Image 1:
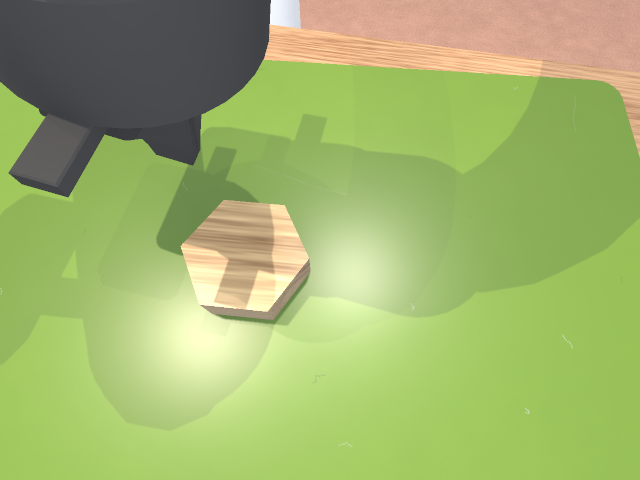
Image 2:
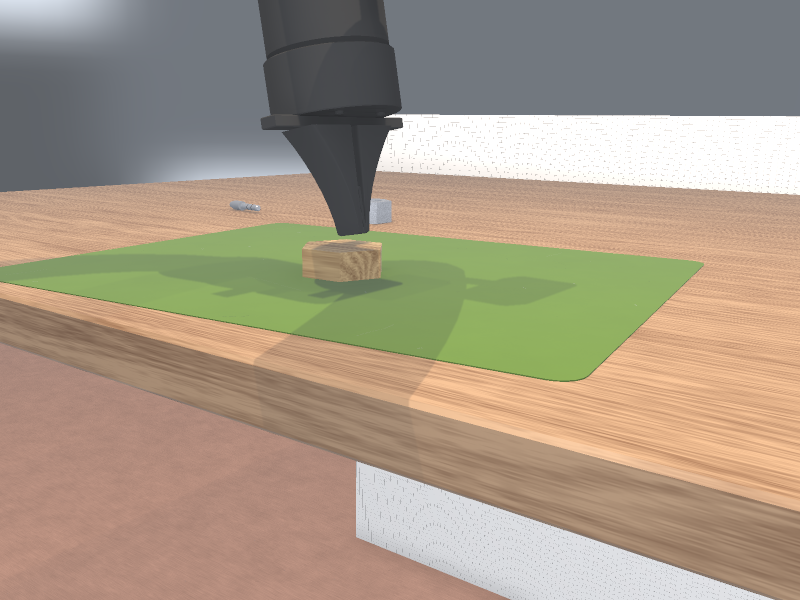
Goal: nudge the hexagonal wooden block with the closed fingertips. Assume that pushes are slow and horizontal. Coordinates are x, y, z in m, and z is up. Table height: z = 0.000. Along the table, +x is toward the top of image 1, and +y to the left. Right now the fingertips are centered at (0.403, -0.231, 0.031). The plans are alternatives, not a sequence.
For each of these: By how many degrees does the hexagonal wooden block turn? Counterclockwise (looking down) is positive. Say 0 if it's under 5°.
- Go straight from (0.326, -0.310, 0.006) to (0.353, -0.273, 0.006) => 0
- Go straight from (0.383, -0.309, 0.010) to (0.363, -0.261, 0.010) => 0
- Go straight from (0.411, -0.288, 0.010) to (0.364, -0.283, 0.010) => -18
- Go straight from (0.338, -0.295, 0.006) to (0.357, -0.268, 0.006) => 0
